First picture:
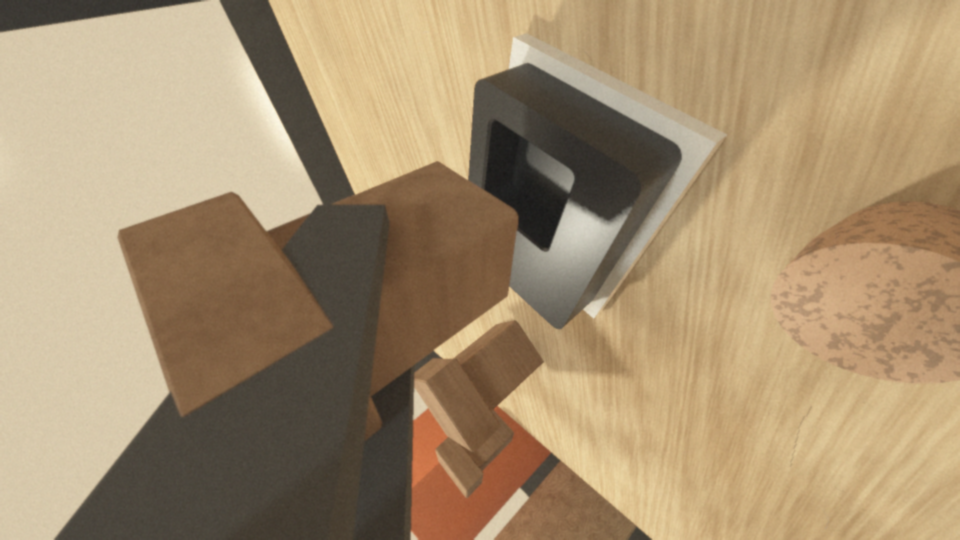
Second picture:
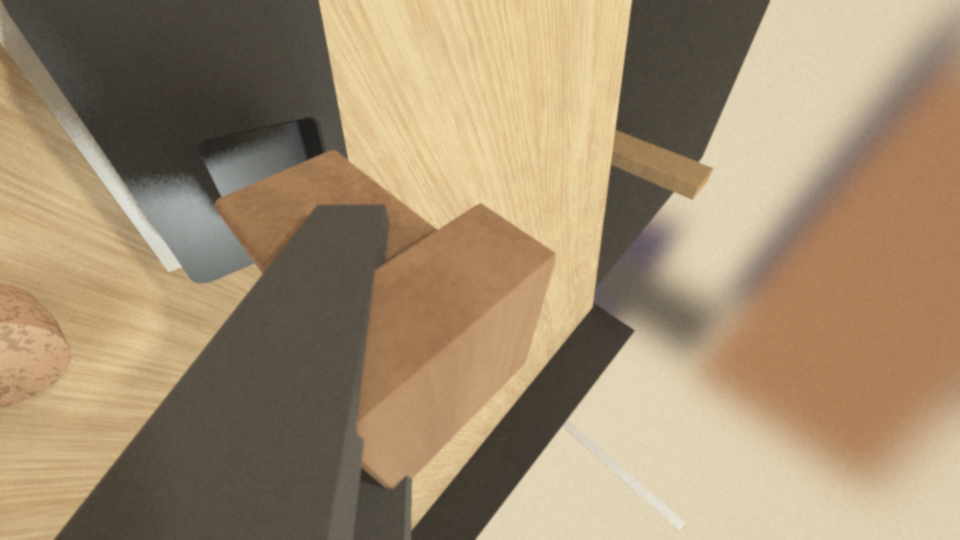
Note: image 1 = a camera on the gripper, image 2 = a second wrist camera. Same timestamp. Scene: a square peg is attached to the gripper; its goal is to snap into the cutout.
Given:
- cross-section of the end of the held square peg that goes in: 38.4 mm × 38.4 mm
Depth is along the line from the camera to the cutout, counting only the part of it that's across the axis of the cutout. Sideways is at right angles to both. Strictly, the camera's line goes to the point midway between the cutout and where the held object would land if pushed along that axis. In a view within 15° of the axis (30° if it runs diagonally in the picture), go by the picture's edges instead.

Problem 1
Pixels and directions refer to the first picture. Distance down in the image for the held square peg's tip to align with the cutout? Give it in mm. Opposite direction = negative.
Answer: -4.3

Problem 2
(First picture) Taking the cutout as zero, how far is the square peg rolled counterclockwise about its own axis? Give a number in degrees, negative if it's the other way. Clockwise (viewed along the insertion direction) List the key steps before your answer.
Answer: Across its tip, its midline runs from [437, 206] to [512, 261]
Matched to the cutout, that would run from [437, 200] to [511, 267]
So it's rolled about 7° counterclockwise
=> 7

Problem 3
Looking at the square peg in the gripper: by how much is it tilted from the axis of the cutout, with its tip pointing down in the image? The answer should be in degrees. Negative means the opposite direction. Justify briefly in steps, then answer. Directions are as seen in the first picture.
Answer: Tip at [472, 231]
30 mm back along its center line: [397, 273]
If it were straight, that would be at [398, 276]
The difference has a component of 2.9 px up in the image
At about 3.32 px/mm, that's 2.9 / 3.32 = 0.9 mm
Its rear end leans asin(0.9 / 30) = 2° that way, so its tip points down in the image
=> 2

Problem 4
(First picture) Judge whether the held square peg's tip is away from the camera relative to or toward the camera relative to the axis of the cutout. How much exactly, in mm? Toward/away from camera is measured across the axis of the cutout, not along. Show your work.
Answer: The first picture: tip at [472, 231], cutout at [519, 189]
The second picture: tip at [302, 220], cutout at [279, 181]
Let g be the gap along the axis, d the offset away from the first picture's camera, and s the offset downward in the first picture
s ≈ 4.3 mm
In the first picture it looks 20.9 mm out along the axis: 0.78 g + 0.62 d - 0.01 s = 20.9
In the second picture it looks 4.5 mm across the axis (down is positive): -0.87 d + 0.49 s = 4.5
Solving: g = 29.0 mm, d = -2.8 mm
=> toward, 2.8 mm
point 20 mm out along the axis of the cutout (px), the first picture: [481, 211]
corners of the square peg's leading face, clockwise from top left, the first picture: [434, 158], [519, 212], [507, 300], [440, 244]
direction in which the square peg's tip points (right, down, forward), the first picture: [0.74, -0.47, 0.48]
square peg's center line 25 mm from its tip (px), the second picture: [343, 261]
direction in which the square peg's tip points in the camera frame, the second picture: [-0.71, -0.56, 0.43]
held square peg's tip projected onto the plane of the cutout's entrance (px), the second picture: [265, 185]
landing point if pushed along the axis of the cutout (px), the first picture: [529, 196]

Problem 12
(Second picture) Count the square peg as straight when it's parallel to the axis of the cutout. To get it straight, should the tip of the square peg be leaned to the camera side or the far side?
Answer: Lean it 3° to the far side.

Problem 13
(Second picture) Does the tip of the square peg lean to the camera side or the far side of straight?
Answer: It leans to the camera side, by 3°.

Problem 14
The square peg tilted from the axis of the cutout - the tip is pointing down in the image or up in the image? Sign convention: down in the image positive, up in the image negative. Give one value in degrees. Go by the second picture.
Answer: -1
